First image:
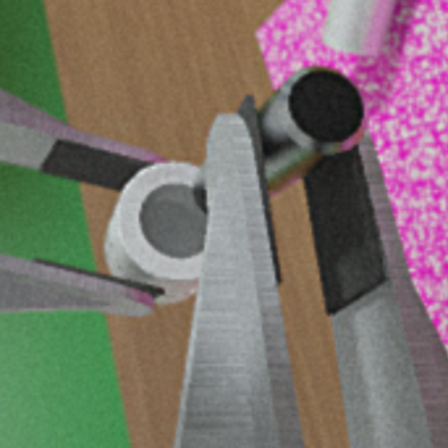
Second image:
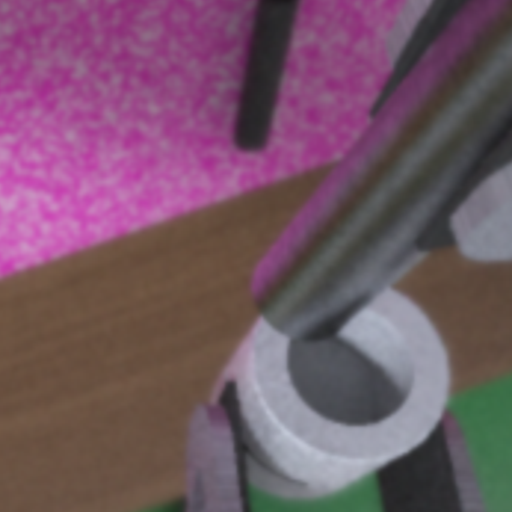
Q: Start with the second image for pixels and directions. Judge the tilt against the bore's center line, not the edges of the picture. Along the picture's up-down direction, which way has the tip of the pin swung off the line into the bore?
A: Downward
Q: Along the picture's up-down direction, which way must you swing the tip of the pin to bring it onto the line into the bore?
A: Upward
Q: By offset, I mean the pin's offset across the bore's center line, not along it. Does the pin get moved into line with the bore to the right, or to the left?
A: right
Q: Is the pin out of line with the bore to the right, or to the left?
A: left
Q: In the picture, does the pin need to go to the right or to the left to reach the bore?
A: It needs to go to the right.
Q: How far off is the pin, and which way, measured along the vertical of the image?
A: 6.8 mm toward the top
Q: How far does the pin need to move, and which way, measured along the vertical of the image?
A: 6.8 mm toward the bottom
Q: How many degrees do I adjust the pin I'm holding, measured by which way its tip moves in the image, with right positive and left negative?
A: 6°
